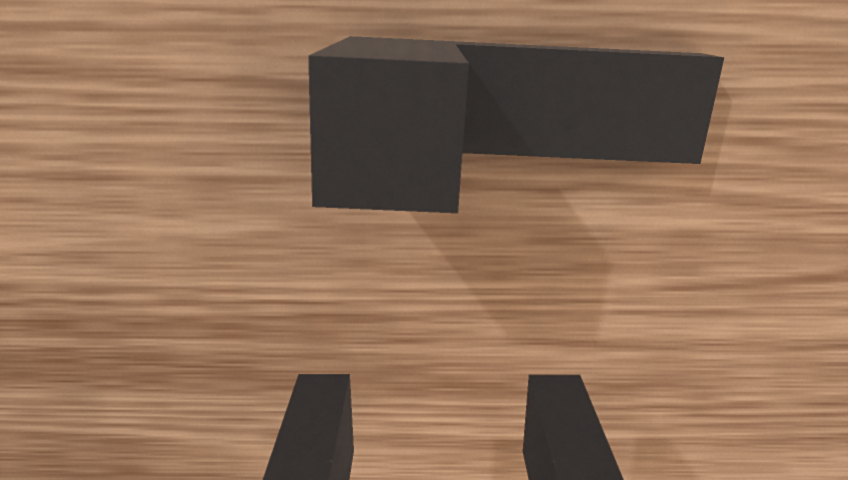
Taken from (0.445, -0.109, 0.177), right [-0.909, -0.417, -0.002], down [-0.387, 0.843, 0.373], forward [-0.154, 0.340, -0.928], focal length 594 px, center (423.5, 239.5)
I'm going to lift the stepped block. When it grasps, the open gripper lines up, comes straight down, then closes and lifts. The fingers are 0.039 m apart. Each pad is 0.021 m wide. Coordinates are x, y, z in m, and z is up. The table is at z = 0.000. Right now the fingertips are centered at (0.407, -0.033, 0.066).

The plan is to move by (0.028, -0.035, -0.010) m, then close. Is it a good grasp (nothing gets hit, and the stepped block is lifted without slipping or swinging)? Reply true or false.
true
